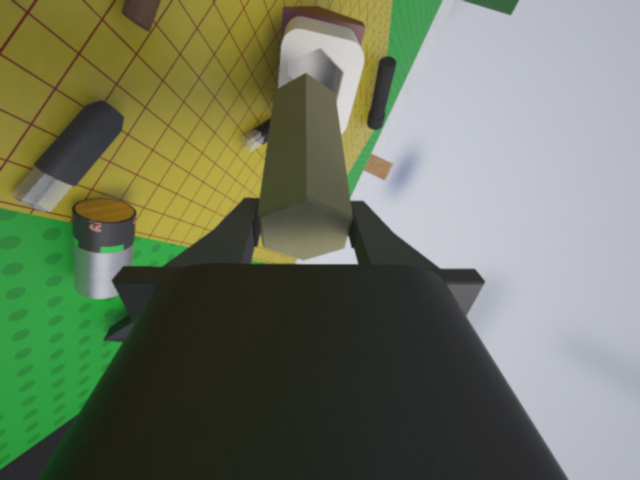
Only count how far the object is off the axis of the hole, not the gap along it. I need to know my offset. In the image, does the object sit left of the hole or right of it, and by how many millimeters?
Left of it, 6 mm
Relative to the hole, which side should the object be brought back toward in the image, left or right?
Right
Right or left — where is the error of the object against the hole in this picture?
Left
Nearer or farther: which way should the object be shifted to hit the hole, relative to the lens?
Nearer
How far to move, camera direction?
3 mm toward the camera.
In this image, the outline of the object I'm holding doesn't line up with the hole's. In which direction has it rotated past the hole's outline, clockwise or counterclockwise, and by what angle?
Counterclockwise, 7°.
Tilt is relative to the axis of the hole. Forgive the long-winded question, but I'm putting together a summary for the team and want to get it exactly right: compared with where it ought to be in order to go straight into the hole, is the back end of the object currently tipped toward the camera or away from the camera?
Away
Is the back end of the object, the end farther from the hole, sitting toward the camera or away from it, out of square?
Away from it
